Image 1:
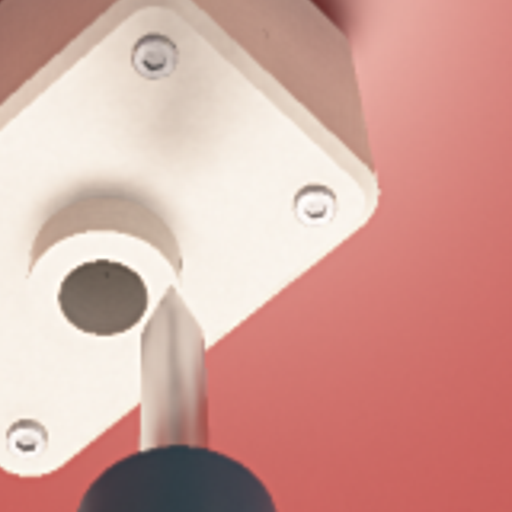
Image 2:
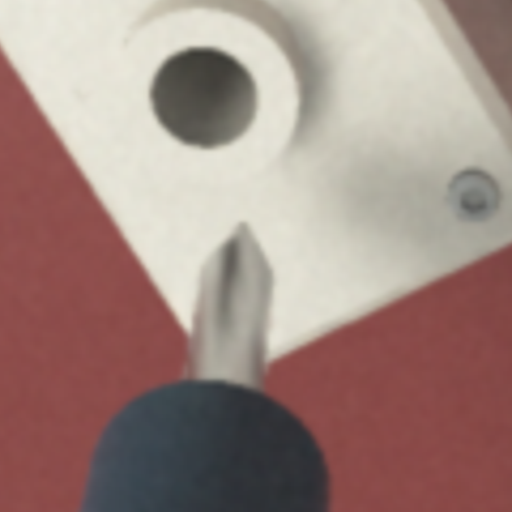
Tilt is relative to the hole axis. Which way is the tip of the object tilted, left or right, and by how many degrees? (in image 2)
Left, 3 degrees
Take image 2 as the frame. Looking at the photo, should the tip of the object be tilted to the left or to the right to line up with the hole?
To the right.
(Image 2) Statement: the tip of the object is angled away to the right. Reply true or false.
false
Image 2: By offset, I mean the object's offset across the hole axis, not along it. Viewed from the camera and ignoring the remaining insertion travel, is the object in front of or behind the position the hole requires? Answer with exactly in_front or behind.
behind
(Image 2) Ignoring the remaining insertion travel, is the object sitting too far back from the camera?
Yes.
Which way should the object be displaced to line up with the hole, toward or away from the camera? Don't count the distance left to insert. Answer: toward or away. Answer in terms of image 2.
toward
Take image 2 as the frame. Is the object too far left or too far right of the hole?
right
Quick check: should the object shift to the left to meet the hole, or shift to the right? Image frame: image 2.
It should shift to the left.
